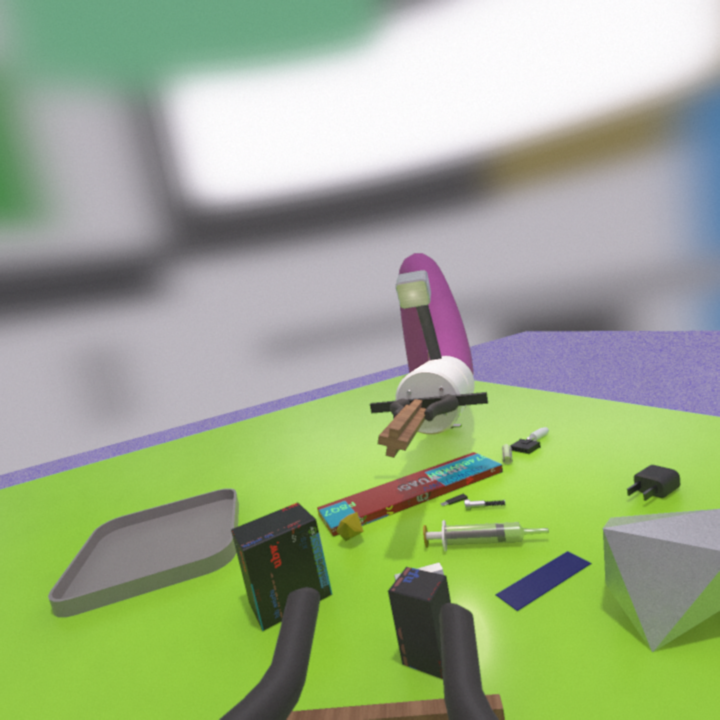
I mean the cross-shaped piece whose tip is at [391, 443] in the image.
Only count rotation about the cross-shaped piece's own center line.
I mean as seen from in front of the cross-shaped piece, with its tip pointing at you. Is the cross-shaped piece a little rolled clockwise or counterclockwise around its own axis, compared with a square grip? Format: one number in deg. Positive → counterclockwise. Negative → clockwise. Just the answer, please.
-18.3
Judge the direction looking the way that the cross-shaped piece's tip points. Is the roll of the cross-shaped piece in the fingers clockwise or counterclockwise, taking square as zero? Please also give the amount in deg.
Counterclockwise, 18.3°
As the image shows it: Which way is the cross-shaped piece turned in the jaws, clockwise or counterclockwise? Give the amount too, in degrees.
Clockwise, 18.3°
